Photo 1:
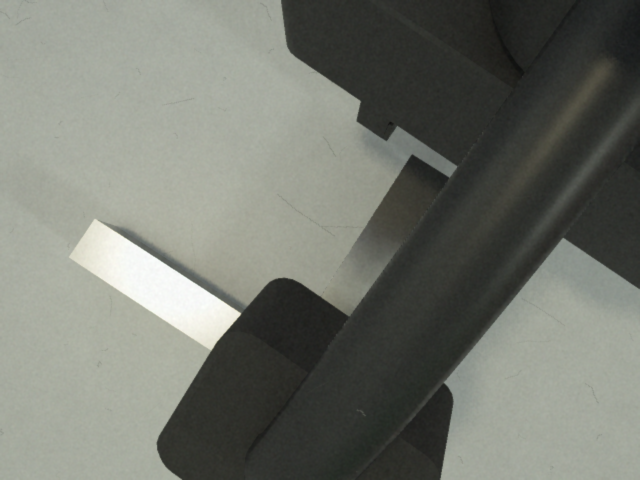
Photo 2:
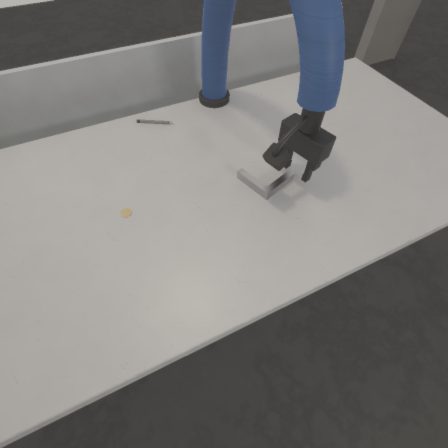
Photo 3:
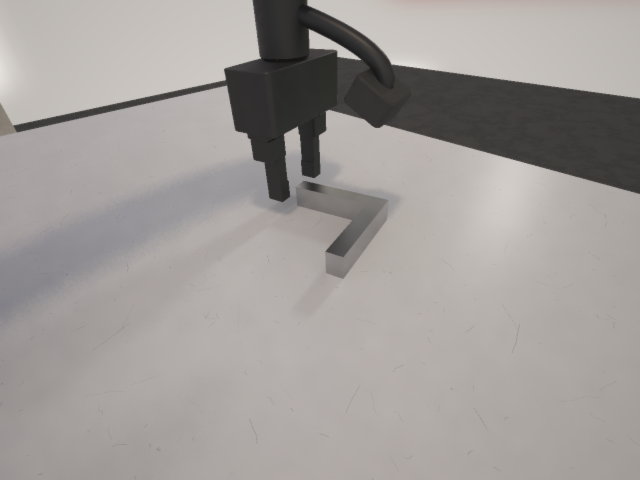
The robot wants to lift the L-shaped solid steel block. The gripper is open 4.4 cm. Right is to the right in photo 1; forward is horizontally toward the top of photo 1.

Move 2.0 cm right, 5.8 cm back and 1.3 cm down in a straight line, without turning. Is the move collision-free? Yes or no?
No
